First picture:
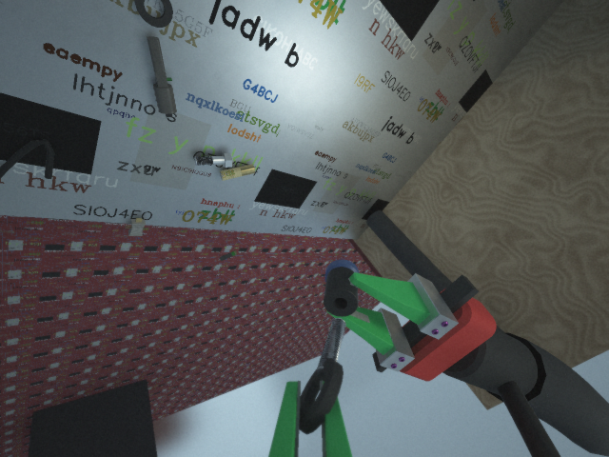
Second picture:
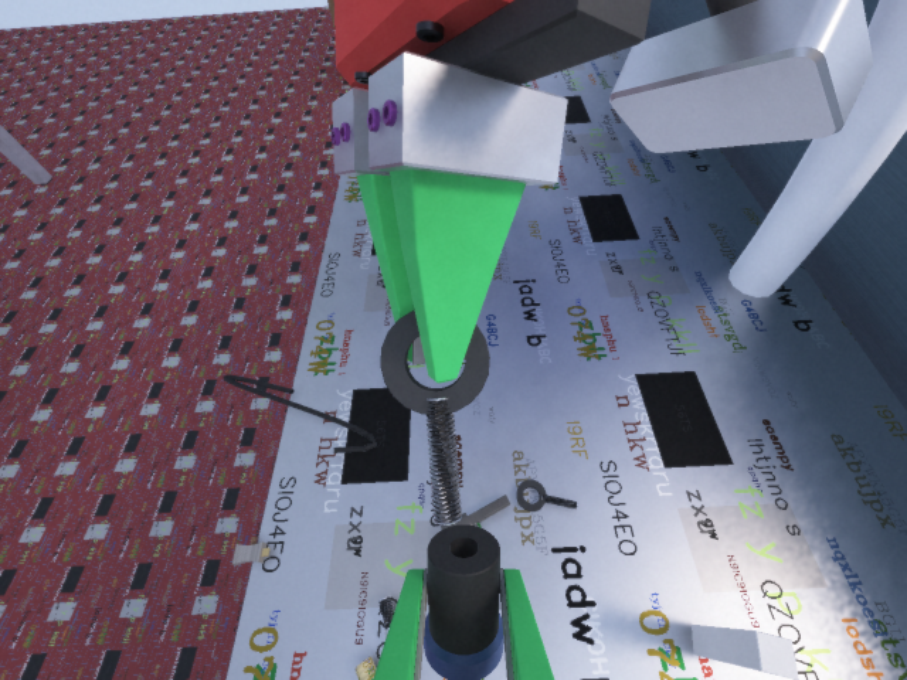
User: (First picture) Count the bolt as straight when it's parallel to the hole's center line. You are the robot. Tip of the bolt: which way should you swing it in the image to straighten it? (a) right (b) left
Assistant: b

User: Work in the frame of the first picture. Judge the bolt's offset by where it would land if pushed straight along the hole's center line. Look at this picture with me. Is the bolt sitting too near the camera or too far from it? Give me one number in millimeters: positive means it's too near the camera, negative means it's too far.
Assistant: -5.0 mm

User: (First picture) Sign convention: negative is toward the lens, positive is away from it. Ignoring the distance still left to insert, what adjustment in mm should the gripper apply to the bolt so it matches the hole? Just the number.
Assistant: -5.0

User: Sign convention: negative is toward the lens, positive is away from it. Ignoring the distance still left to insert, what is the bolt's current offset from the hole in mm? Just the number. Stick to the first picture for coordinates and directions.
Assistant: 5.0
